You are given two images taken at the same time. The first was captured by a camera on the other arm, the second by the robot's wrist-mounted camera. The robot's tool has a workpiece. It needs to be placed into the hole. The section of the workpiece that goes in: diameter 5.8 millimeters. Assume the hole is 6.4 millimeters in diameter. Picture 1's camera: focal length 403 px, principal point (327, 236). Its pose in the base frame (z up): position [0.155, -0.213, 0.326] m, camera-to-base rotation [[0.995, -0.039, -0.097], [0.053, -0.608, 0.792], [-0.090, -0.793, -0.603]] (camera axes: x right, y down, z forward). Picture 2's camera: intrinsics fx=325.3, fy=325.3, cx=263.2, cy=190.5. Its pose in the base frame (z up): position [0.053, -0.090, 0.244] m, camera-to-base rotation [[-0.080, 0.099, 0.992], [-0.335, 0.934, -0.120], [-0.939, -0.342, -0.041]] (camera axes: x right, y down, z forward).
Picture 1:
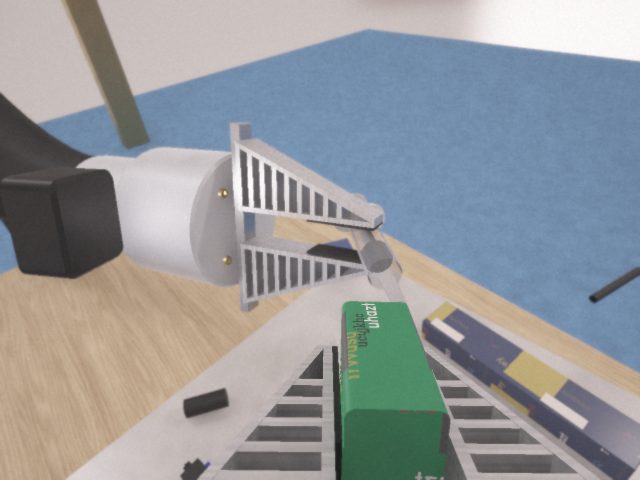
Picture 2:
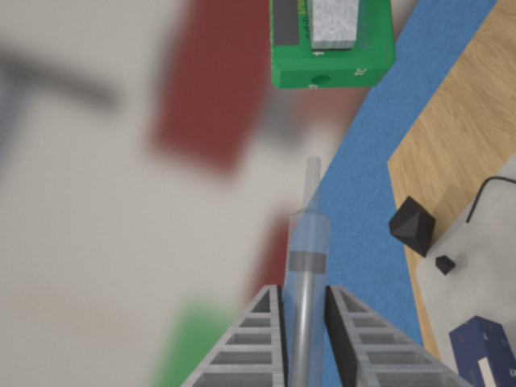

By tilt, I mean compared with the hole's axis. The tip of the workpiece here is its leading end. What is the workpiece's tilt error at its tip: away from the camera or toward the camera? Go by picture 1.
The tip is off by 9° away from the camera.
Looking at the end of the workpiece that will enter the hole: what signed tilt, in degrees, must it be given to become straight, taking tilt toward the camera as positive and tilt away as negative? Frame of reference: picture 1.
9°
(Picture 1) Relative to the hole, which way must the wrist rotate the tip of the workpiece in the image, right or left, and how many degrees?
Left, 5 degrees
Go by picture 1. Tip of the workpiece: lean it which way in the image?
Left
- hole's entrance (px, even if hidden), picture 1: (372, 352)
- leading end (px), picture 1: (400, 306)
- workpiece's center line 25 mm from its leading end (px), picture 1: (383, 270)
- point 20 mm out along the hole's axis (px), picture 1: (367, 317)
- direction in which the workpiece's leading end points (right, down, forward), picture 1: [0.10, 0.41, -0.91]
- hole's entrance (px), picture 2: (321, 79)
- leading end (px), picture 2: (314, 158)
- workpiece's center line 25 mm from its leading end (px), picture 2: (309, 227)
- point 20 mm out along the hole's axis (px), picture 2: (324, 137)
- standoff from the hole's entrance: 24.4 mm
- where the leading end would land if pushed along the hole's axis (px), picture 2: (311, 94)
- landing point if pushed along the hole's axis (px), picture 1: (413, 347)
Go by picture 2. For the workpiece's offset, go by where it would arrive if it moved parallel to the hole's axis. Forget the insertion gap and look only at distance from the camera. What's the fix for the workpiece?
Move it toward the camera.
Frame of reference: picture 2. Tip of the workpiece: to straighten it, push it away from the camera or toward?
Toward
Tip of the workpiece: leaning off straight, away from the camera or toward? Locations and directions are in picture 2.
Away
